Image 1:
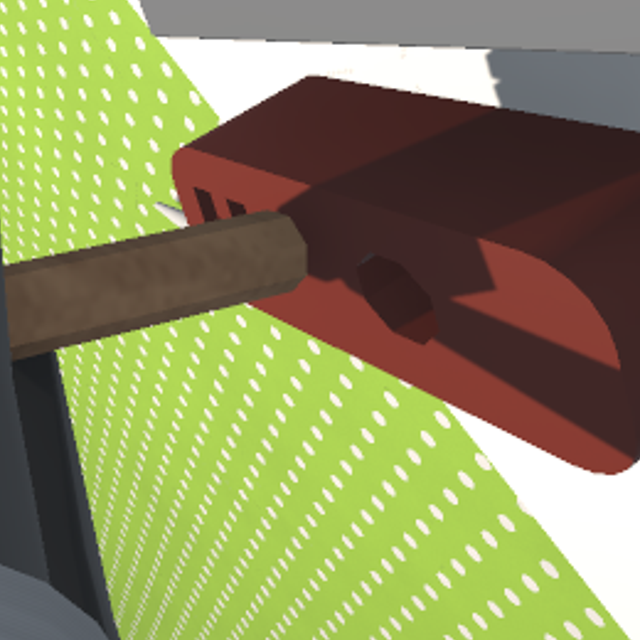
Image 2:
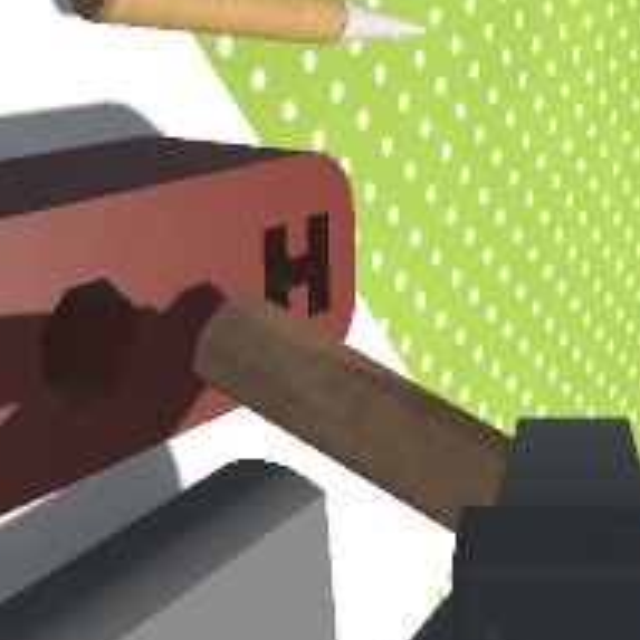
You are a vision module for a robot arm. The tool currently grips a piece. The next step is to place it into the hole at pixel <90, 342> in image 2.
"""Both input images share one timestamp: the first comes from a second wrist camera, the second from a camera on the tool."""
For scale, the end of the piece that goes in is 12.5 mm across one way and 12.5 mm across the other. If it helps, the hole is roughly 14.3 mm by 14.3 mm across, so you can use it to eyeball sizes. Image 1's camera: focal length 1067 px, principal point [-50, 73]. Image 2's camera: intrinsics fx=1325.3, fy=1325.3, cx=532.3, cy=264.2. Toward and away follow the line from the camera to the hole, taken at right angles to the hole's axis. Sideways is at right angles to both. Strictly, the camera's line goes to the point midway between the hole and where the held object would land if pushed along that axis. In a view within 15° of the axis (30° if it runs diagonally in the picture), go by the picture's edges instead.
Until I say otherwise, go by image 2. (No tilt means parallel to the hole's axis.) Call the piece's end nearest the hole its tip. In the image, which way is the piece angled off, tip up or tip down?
Tip up
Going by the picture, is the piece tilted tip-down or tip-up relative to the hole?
tip-up
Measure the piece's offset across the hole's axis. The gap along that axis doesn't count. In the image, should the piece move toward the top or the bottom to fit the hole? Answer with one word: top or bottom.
bottom
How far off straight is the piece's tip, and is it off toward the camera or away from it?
7°, toward the camera
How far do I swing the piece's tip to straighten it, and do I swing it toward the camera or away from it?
7°, away from the camera
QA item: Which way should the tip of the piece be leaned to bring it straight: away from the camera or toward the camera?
The tip should be leaned 7° away from the camera.
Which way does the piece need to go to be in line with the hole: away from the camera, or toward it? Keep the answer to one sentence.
It needs to go toward the camera.
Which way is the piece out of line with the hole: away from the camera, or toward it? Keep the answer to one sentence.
It is out of line away from the camera.
